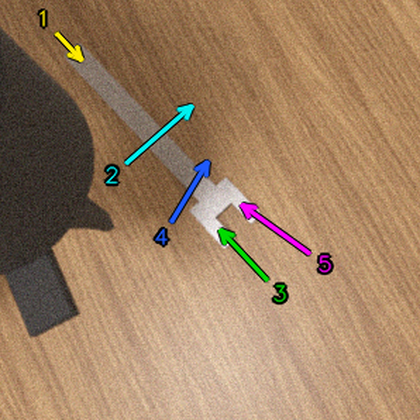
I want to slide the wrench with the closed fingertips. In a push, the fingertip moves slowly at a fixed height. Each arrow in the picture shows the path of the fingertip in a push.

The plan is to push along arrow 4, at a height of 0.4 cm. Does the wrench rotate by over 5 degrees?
Yes
